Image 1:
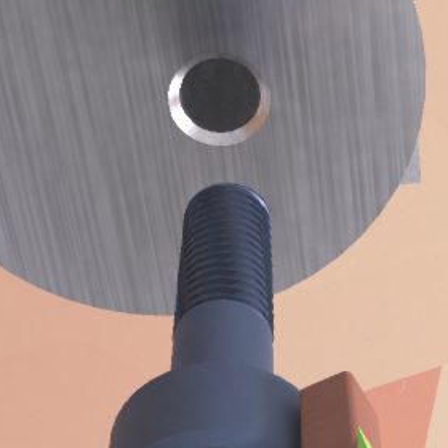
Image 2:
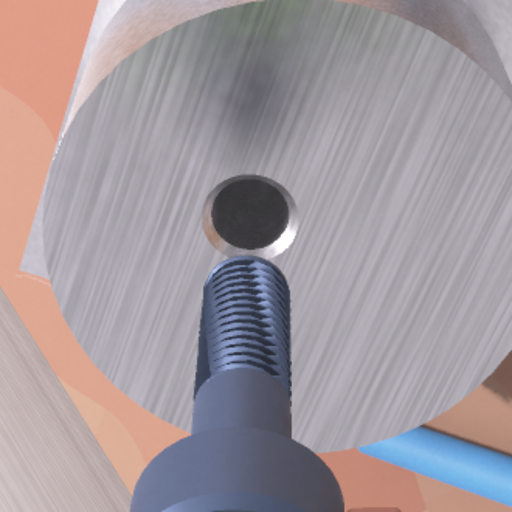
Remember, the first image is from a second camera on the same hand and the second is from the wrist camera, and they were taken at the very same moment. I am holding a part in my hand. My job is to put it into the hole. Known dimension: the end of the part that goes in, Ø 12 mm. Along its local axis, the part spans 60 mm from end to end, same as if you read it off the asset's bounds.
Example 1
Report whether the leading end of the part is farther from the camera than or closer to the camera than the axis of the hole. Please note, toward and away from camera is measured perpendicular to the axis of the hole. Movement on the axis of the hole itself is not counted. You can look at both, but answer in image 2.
Closer
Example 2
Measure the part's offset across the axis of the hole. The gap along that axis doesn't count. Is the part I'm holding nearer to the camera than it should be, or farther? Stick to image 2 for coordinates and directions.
It's nearer than it should be.
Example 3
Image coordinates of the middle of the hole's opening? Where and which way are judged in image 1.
(219, 100)
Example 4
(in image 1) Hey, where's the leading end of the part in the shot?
(227, 219)
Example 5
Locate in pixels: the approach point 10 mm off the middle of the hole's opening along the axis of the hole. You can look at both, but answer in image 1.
(218, 129)
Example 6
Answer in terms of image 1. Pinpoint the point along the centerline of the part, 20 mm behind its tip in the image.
(224, 301)
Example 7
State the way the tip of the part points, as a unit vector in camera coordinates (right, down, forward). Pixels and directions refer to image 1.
[-0.04, -0.55, 0.84]
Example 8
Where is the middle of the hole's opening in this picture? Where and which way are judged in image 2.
(250, 219)
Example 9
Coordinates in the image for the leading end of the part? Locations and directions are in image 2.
(246, 291)
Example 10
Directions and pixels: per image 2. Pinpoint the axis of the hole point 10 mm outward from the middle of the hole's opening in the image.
(249, 248)
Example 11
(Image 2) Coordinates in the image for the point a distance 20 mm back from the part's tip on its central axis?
(243, 370)
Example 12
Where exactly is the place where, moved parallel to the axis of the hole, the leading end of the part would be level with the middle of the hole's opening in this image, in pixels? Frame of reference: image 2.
(250, 196)
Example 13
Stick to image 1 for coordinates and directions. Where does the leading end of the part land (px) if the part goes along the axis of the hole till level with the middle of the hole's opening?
(230, 121)
